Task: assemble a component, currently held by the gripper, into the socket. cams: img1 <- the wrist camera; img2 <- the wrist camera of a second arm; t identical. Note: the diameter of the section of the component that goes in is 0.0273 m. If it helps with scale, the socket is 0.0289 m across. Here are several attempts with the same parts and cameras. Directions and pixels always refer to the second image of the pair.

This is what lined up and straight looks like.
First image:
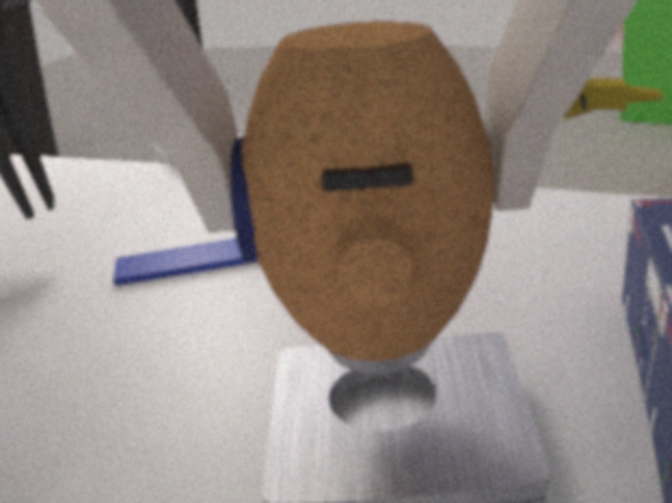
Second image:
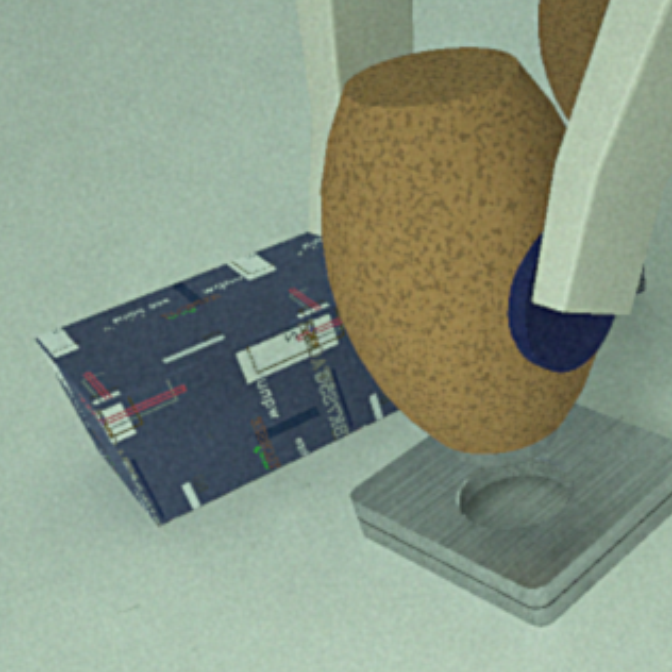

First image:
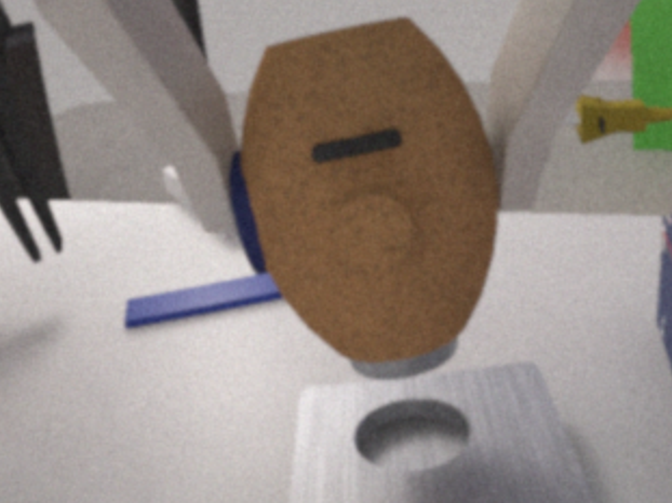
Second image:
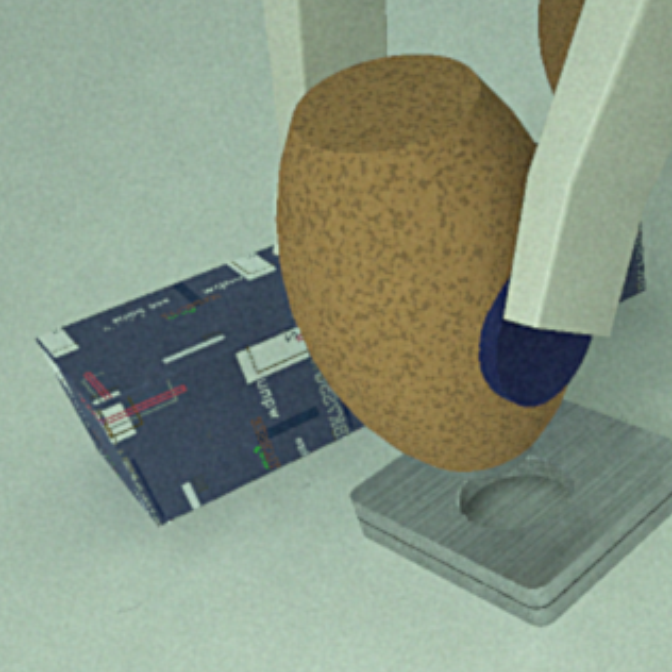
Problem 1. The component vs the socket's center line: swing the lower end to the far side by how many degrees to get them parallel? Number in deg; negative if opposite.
-9
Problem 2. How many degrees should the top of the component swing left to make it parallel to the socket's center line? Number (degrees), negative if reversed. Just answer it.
-2
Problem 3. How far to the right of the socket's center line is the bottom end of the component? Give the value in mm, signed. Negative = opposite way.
-5.2

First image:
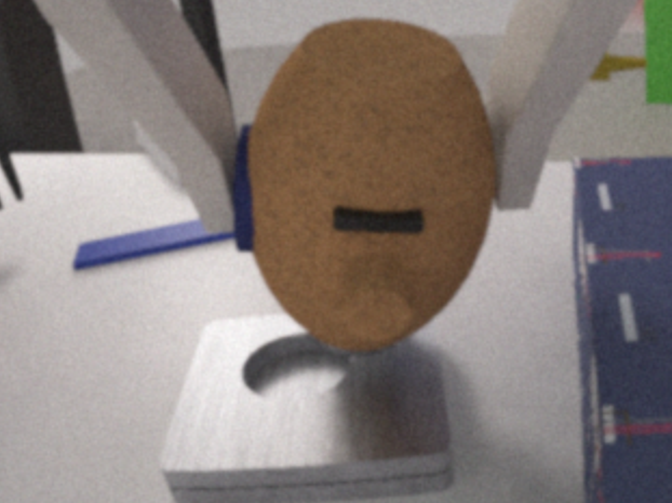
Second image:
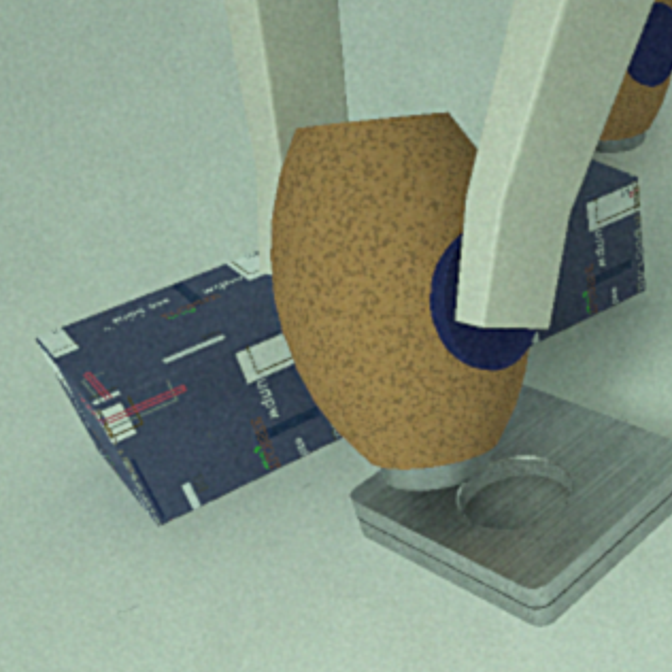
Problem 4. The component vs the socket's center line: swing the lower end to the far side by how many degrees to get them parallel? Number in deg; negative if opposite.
17
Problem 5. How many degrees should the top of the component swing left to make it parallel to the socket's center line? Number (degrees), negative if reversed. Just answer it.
4
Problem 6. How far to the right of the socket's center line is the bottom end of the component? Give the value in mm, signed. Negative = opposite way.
-17.8
